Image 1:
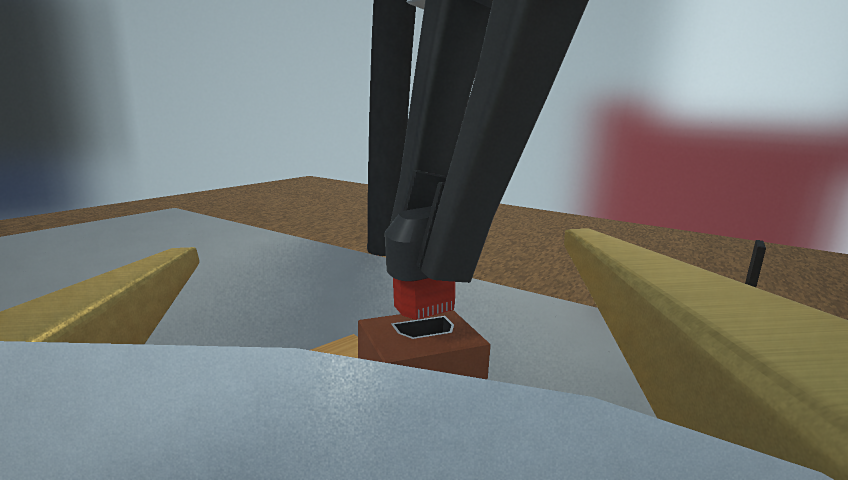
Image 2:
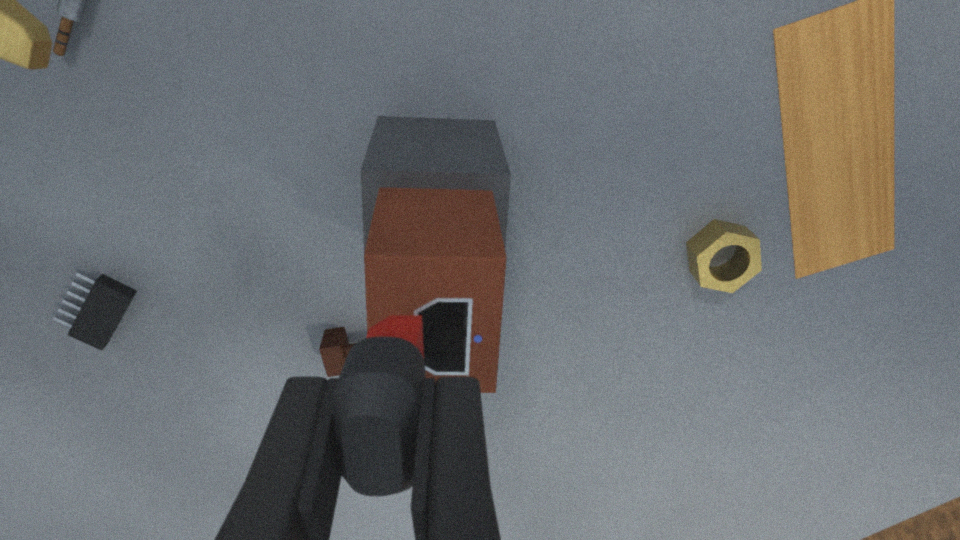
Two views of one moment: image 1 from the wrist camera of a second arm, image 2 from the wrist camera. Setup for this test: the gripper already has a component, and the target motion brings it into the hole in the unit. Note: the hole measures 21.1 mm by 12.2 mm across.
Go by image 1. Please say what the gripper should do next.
Tilt the component's back end 3° right and 6° to the far side, pivoting on its tip. Turn it 3° clockwise, as seen from its back end. Shift the component 0.6 mm left and 11.0 mm to the far side. Then slide it straight in.

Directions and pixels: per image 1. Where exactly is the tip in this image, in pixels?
(427, 307)

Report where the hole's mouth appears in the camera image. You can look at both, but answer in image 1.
(425, 327)

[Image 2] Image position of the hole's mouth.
(442, 337)

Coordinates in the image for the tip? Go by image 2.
(397, 355)

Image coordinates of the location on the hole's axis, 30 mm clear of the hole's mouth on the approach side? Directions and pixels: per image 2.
(443, 418)

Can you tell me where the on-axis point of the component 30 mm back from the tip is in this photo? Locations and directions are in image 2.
(377, 438)

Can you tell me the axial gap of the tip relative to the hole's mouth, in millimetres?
13.2 mm

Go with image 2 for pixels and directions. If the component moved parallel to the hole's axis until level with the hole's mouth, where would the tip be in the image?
(400, 324)

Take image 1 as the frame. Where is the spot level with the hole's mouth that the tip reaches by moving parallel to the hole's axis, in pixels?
(426, 341)

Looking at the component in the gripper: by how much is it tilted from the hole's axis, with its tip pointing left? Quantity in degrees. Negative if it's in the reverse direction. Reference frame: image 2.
-4

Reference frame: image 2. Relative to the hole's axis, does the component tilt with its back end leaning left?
Yes
